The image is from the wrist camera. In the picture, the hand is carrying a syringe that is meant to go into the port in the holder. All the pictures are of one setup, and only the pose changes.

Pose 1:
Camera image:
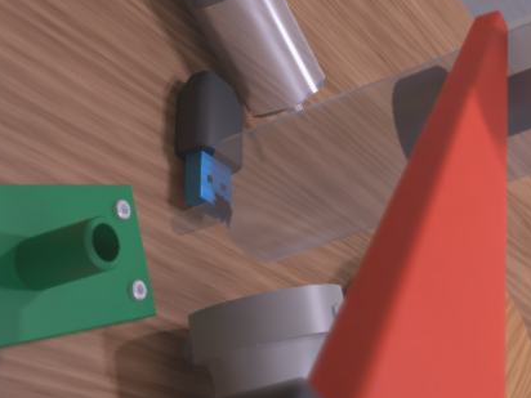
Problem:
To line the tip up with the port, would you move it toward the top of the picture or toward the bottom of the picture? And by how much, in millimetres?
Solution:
up, 0.8 mm
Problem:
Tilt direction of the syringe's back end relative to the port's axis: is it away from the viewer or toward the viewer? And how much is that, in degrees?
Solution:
toward, 2°
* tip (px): (177, 225)
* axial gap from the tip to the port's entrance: 13.7 mm

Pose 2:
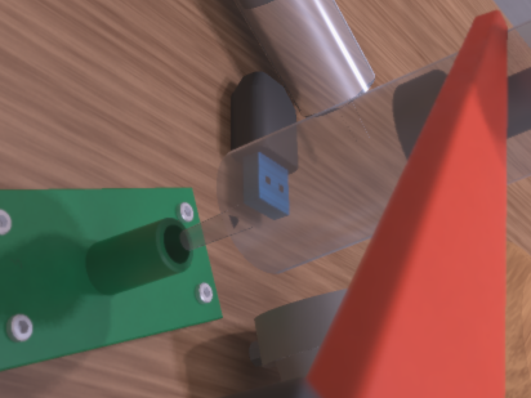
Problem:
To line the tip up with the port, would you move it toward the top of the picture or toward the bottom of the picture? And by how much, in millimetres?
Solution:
0.0 mm
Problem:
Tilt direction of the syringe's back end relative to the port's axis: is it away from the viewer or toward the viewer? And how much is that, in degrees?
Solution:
toward, 2°
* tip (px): (187, 240)
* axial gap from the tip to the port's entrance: 1.3 mm

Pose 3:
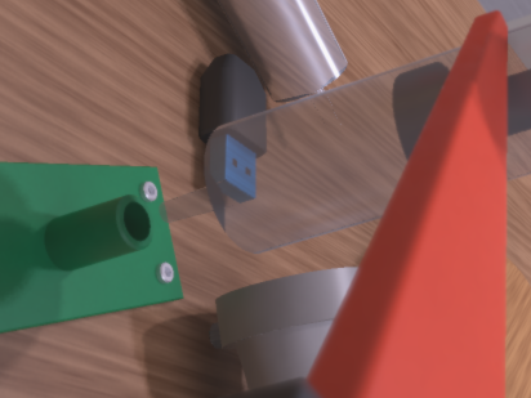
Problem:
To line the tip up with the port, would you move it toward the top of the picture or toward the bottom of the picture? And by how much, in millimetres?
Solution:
0.0 mm
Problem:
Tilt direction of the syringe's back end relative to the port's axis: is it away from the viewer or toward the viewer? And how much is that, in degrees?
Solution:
0°
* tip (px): (166, 212)
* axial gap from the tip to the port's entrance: 5.8 mm

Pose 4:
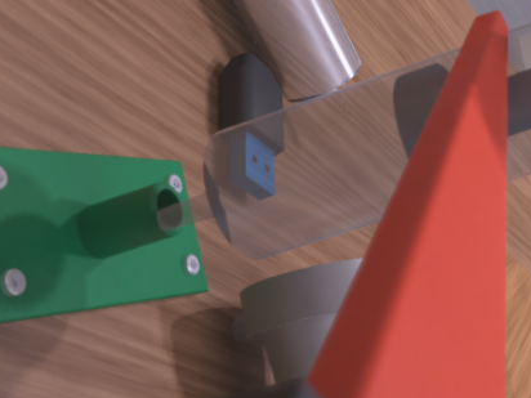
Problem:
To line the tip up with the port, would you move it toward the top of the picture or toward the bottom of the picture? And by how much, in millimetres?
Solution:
up, 1.6 mm
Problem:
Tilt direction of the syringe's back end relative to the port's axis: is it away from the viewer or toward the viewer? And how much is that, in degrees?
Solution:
0°
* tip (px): (163, 220)
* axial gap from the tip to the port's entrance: 1.1 mm

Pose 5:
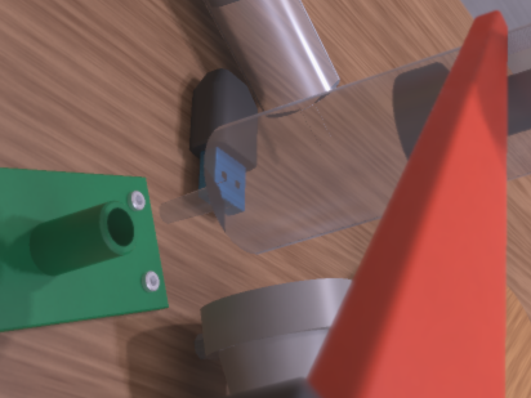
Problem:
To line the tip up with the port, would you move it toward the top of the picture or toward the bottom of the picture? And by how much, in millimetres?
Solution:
0.0 mm
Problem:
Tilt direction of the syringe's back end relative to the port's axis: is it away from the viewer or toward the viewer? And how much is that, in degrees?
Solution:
0°
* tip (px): (165, 213)
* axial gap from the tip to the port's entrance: 10.2 mm

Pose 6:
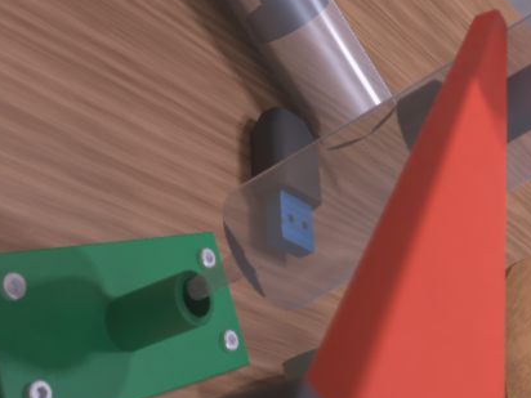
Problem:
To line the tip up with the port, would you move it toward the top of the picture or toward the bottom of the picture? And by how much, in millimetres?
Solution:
down, 1.2 mm
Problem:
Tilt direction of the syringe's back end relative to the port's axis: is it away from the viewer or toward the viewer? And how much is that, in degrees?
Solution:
away, 4°
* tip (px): (194, 290)
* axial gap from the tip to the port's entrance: 0.4 mm

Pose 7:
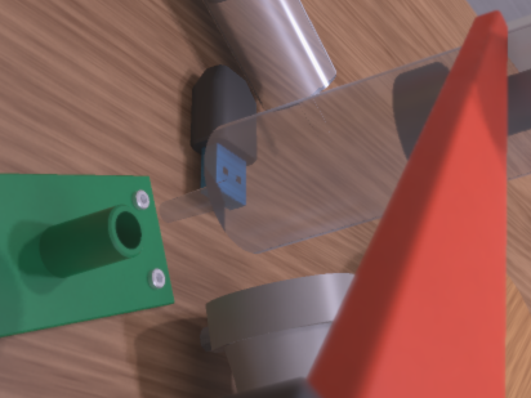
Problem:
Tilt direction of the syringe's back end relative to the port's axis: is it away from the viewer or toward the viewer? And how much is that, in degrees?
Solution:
0°
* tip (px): (166, 212)
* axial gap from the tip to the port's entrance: 11.8 mm

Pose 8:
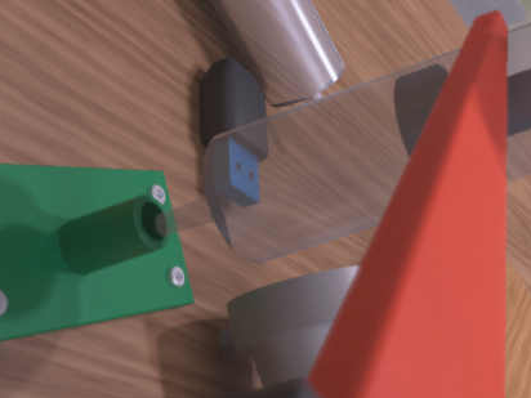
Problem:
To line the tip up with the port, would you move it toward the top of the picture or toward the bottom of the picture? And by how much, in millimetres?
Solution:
up, 1.1 mm
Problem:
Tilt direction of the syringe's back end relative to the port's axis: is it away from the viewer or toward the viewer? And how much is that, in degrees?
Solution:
0°
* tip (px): (161, 225)
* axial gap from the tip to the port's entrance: 2.0 mm
